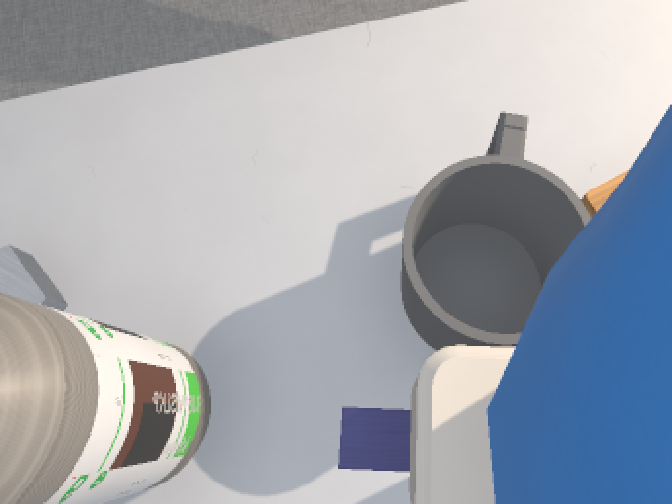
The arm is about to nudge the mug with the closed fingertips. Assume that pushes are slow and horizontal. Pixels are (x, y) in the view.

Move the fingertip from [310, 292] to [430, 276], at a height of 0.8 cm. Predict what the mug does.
It slides along with almost no turn.
